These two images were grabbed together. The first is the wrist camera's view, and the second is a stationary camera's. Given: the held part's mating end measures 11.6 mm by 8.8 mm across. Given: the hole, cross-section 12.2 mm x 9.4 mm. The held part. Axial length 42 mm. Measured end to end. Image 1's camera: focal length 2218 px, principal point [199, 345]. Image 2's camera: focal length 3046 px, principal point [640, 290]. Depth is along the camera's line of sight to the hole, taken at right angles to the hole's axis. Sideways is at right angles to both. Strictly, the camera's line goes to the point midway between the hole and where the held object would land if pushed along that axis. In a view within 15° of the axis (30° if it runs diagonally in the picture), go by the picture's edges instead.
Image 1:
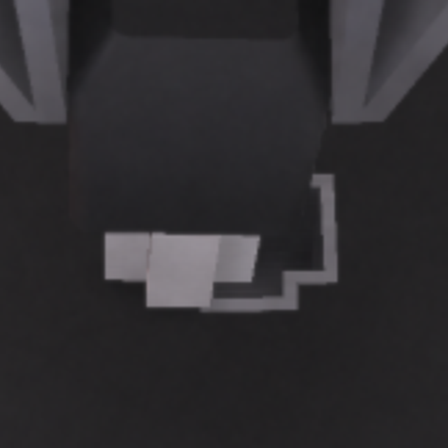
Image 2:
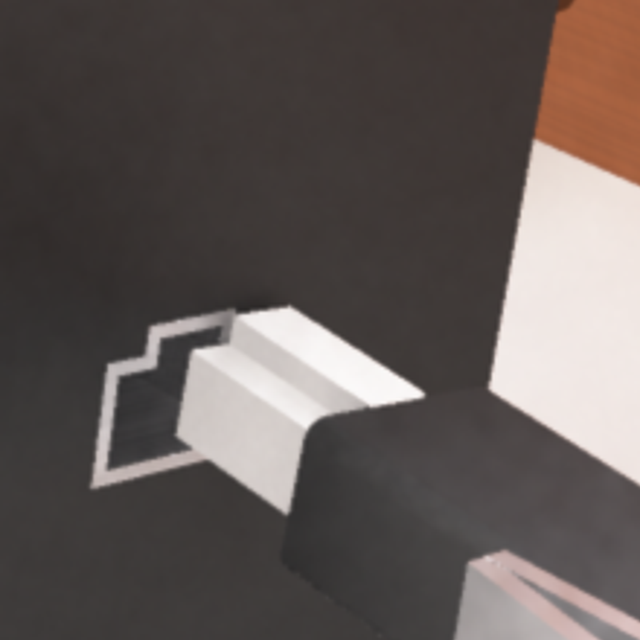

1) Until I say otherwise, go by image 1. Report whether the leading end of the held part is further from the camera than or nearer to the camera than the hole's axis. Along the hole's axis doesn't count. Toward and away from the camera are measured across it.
Nearer
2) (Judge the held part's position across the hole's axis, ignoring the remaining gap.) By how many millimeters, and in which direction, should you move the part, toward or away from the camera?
1 mm away from the camera
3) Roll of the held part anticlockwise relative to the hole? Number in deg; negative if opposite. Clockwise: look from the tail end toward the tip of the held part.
-1
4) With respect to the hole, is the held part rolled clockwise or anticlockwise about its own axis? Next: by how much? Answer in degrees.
1° clockwise
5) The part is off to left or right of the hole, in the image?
Left
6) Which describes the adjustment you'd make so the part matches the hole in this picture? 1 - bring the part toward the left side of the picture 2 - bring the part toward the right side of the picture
2
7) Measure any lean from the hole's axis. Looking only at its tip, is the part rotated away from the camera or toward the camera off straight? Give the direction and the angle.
Toward the camera, 2°
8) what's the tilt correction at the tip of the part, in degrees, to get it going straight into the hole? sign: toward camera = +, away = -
-2°
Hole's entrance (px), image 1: [246, 230]
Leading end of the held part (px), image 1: [177, 243]
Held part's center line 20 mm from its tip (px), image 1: [189, 136]
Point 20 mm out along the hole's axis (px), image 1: [251, 129]
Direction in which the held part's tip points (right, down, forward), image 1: [-0.05, 0.34, 0.94]
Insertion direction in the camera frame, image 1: [0.00, 0.31, 0.95]
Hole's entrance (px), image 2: [180, 407]
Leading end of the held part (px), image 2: [247, 380]
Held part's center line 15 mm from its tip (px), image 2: [382, 472]
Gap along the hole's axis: 1 mm
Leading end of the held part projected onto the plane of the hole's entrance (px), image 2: [242, 377]
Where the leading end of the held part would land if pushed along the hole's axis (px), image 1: [178, 245]
